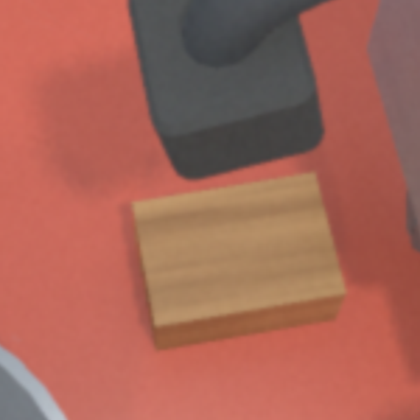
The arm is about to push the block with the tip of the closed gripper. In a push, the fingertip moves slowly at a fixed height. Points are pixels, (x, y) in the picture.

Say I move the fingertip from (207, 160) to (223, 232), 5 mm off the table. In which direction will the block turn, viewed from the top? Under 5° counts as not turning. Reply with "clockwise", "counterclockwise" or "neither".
neither
